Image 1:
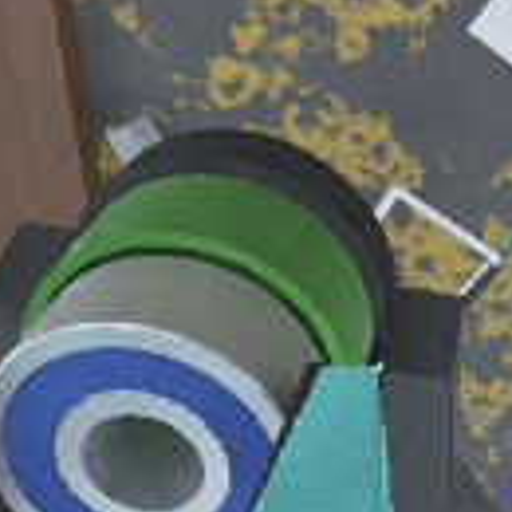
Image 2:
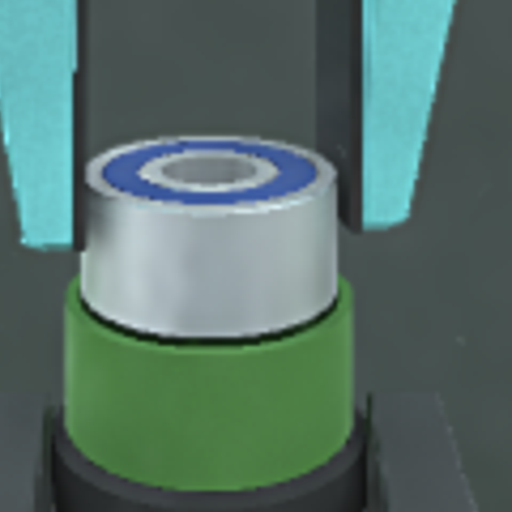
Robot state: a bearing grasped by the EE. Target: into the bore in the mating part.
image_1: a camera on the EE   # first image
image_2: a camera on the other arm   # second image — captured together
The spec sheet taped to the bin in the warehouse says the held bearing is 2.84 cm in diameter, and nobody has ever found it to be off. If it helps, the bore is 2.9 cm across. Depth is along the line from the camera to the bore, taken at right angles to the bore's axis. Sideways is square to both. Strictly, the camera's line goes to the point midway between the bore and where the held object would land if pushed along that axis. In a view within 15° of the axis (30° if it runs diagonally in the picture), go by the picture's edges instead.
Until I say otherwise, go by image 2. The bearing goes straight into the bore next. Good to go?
Yes. It's lined up and straight, so guide it straight in.
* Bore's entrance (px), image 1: (188, 379)
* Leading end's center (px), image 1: (185, 387)
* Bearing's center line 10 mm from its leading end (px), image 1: (152, 447)
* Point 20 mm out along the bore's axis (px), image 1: (117, 509)
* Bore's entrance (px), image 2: (209, 290)
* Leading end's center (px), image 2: (209, 282)
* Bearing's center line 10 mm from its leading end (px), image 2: (209, 193)
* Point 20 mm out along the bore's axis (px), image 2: (209, 112)
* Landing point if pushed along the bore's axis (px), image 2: (209, 291)
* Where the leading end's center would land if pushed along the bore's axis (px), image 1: (188, 381)
